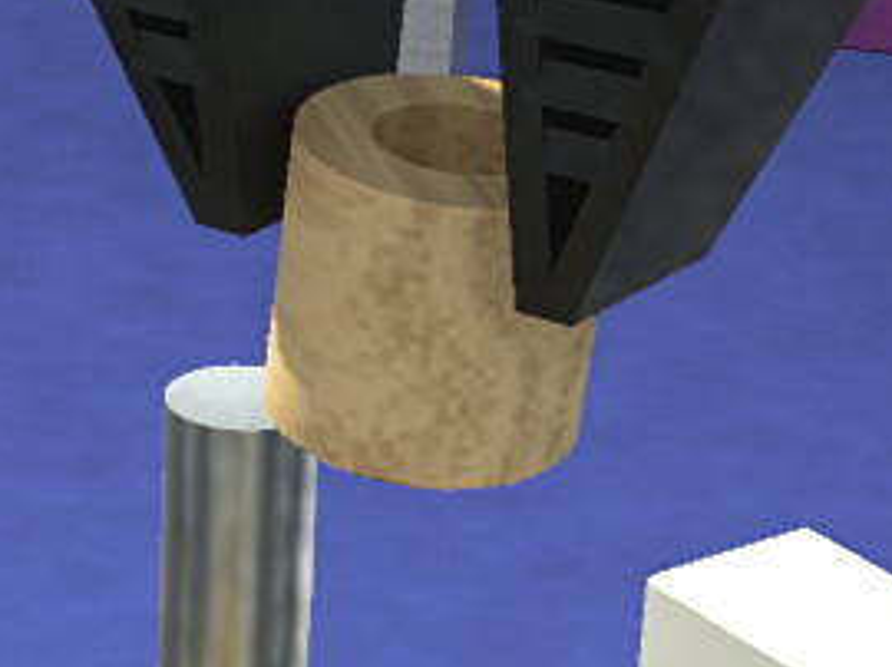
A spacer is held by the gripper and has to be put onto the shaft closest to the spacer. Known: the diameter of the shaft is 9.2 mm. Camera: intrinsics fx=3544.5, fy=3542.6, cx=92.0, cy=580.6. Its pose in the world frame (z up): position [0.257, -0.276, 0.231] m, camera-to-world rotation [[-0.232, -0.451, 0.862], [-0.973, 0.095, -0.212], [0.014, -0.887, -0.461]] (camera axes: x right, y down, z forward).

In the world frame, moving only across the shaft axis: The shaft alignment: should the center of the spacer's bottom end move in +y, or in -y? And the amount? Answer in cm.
+y, 0.85 cm

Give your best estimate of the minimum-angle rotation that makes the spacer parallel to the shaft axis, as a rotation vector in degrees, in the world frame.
[-3, 4, 0]

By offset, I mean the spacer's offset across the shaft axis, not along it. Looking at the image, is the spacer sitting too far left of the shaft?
No

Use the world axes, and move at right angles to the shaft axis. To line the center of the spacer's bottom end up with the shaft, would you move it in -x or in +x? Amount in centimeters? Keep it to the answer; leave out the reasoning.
+x, 0.73 cm

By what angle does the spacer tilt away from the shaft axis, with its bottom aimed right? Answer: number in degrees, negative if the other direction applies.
-4

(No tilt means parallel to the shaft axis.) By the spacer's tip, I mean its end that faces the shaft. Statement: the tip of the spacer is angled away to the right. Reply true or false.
false

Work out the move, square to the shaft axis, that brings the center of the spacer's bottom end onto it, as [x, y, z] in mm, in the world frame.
[7.3, 8.5, 0.0]

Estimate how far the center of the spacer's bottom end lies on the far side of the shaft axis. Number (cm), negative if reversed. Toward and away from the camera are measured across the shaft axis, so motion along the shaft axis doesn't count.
-0.43

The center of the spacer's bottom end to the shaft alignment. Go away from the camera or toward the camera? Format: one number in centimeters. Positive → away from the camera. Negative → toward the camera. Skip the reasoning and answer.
0.43

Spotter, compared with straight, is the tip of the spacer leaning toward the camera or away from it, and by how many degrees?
Away from the camera, 3°

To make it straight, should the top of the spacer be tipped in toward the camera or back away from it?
It should be tipped 3 degrees back away from the camera.
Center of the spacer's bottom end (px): (420, 414)
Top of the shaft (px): (242, 397)
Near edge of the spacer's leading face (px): (419, 490)
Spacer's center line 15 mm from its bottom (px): (453, 175)
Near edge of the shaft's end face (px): (239, 430)
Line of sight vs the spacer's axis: 63°
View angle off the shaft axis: 66°
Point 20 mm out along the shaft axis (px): (254, 73)
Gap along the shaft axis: 0.14 cm
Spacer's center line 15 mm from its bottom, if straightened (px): (435, 168)
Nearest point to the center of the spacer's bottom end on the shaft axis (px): (243, 375)
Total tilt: 5°
